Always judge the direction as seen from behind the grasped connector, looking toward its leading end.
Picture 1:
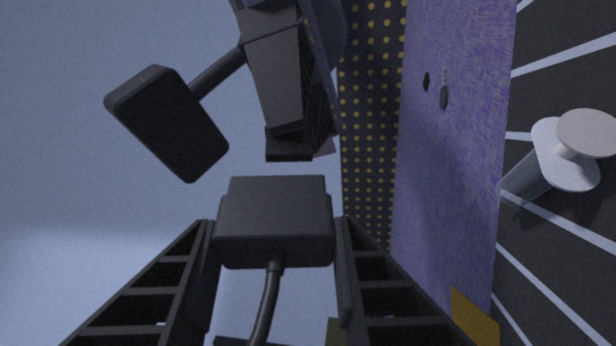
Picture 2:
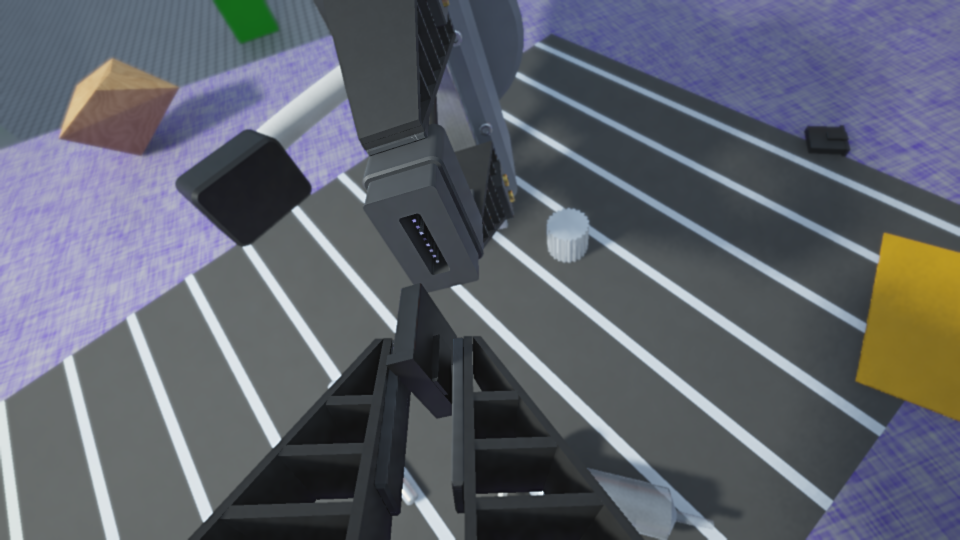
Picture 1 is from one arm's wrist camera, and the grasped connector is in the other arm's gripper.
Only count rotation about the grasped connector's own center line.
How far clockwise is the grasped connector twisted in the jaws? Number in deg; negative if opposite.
-20.3

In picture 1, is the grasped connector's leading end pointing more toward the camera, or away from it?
toward
